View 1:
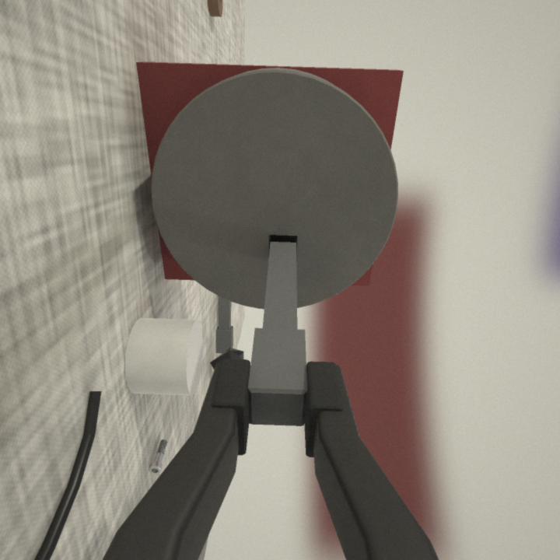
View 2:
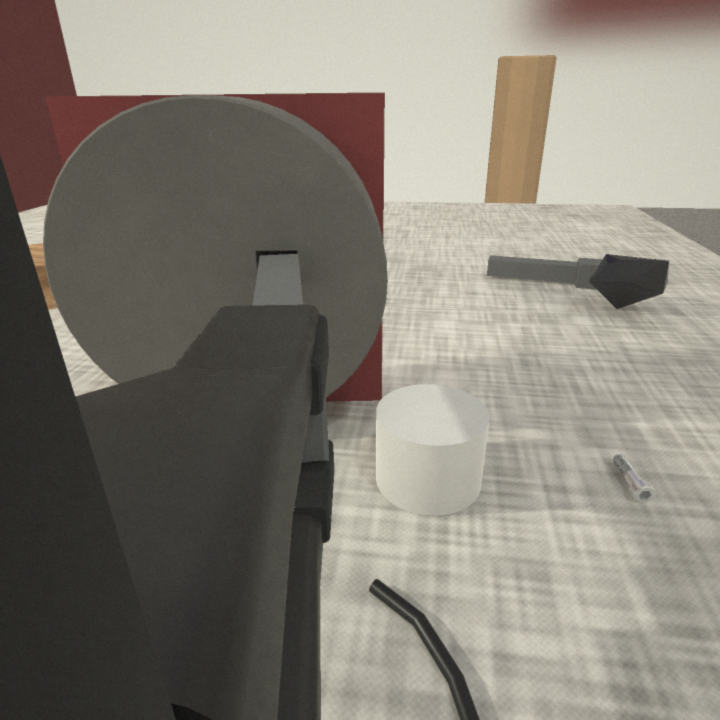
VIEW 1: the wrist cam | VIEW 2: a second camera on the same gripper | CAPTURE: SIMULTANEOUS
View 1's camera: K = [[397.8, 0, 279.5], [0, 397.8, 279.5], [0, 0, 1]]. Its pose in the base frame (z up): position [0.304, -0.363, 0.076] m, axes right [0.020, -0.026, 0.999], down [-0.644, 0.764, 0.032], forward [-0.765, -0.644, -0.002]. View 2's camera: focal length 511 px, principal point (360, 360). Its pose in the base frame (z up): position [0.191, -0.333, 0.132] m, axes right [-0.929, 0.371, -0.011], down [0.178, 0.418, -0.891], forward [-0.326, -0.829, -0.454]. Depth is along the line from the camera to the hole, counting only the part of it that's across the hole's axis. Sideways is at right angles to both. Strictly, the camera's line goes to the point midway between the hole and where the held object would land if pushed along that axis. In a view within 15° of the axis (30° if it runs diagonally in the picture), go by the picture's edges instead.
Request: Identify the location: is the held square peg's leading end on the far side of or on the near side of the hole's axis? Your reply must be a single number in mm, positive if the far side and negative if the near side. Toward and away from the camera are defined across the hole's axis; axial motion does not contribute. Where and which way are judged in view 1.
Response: +1.3
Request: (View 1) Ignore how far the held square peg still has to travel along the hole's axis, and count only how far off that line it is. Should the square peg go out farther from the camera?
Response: No
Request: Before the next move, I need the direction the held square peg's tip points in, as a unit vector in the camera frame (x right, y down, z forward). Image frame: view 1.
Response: [0.03, -0.58, 0.81]
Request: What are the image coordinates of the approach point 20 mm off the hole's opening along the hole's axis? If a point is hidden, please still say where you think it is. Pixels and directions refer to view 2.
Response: (271, 289)
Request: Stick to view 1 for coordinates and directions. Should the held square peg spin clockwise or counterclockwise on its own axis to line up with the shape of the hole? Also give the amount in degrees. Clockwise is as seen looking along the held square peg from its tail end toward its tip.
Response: 0°
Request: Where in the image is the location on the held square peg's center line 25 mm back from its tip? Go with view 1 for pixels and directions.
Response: (281, 280)
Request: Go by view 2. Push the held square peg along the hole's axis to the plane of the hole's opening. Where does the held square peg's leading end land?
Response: (281, 270)
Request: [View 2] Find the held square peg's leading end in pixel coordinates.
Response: (280, 273)
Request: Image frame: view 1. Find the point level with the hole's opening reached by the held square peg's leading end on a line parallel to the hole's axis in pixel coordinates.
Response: (283, 250)
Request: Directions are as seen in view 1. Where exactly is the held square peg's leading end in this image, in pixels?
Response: (282, 253)
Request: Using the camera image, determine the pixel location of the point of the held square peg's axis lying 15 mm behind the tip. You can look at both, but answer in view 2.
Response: (280, 286)
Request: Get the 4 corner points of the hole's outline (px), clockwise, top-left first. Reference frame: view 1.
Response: (268, 235), (297, 236), (295, 261), (268, 260)
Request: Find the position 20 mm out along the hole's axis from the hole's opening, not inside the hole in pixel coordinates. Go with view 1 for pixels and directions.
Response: (282, 265)
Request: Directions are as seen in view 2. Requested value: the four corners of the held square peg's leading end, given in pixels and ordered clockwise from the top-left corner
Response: (259, 255), (298, 253), (300, 289), (263, 292)
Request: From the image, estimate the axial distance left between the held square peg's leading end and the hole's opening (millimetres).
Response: 3.2
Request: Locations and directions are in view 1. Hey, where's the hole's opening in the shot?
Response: (282, 248)
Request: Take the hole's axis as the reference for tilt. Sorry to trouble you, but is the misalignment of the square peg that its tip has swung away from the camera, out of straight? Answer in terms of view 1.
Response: No
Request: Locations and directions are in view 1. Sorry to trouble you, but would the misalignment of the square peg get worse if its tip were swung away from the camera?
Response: No
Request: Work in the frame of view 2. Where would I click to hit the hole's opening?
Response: (278, 271)
